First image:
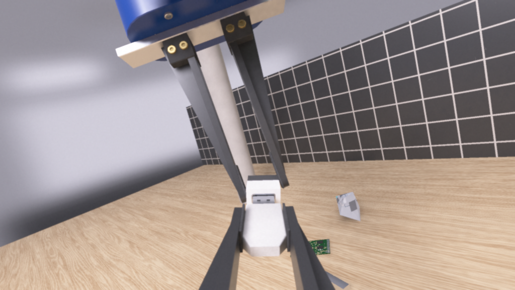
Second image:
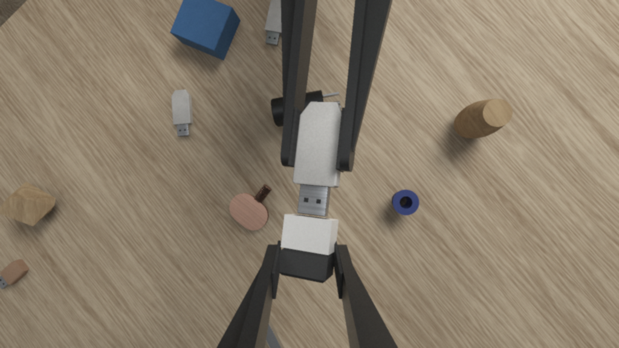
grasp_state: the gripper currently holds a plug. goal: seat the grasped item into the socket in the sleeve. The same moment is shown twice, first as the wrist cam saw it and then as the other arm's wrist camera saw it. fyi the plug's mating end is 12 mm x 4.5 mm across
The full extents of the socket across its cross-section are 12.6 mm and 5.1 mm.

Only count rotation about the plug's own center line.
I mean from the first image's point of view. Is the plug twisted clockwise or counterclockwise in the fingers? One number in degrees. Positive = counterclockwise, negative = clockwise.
0.0
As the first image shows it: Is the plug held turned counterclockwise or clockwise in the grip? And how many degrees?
0.0 deg
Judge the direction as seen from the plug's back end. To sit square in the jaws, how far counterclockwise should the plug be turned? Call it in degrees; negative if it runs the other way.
0.0
